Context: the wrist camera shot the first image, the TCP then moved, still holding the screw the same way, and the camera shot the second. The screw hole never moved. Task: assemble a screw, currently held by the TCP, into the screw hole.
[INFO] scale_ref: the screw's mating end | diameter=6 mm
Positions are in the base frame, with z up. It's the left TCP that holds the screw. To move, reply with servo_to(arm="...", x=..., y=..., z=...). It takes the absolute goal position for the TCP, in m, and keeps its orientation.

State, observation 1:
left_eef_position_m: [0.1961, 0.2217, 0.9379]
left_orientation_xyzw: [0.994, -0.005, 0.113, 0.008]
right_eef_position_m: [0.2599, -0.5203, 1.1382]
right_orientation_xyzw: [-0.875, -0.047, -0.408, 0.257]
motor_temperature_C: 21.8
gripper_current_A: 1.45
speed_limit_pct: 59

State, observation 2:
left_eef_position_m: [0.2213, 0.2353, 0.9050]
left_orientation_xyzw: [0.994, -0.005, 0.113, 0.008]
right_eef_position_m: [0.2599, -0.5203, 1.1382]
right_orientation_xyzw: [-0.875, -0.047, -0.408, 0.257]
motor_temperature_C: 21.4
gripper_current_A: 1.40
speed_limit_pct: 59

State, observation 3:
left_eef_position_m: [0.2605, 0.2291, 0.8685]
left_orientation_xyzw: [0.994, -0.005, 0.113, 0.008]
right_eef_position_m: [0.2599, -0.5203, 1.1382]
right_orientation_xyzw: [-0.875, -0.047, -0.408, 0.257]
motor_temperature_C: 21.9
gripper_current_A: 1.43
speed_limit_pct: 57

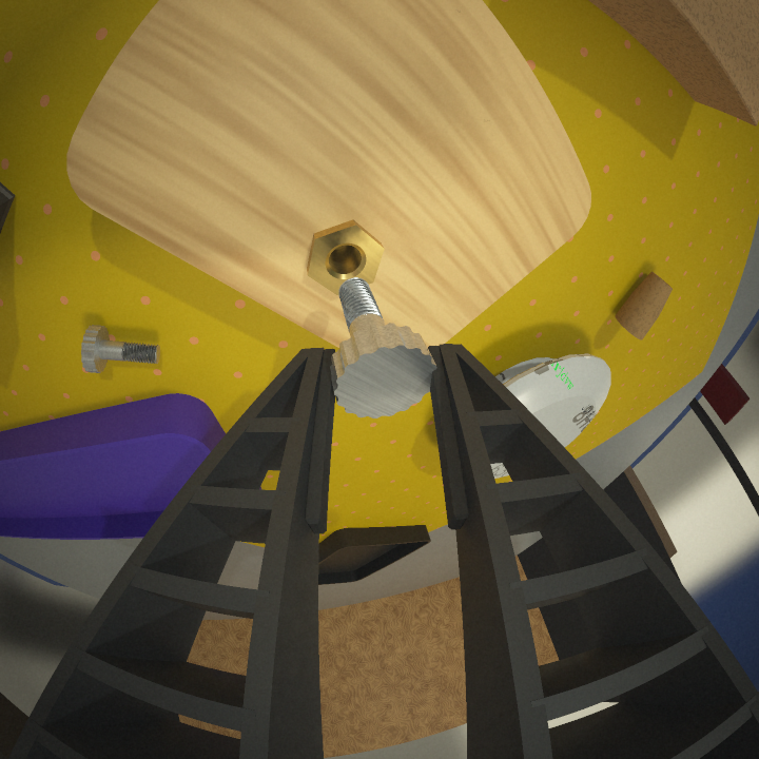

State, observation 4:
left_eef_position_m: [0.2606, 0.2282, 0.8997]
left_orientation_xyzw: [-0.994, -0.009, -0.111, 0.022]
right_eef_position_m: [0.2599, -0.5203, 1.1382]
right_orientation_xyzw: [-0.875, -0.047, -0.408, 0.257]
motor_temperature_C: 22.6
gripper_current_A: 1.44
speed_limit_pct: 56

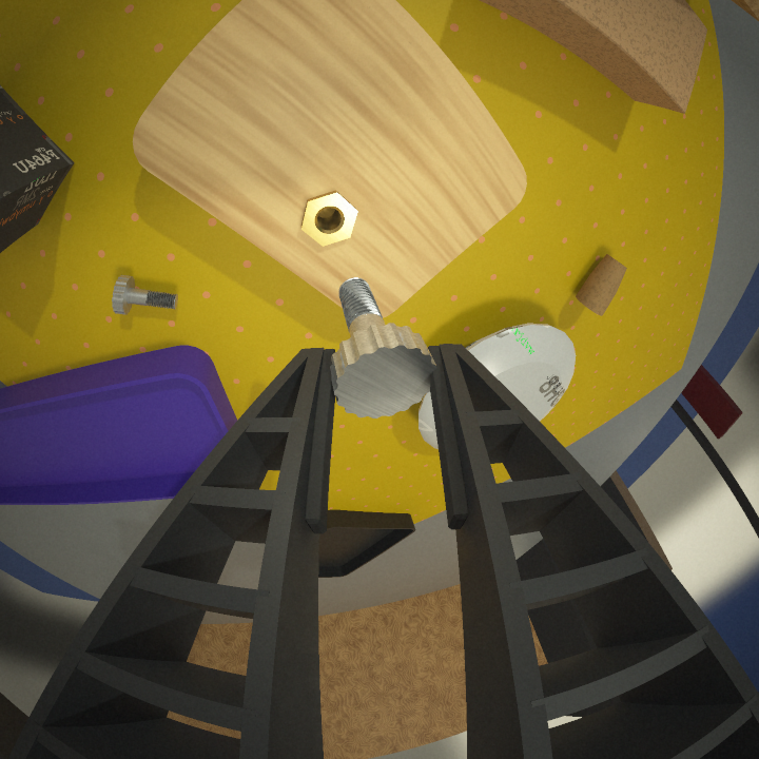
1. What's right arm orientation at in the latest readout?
[-0.875, -0.047, -0.408, 0.257]
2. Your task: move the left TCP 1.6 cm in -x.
servo_to(arm="left", x=0.2446, y=0.2282, z=0.8997)
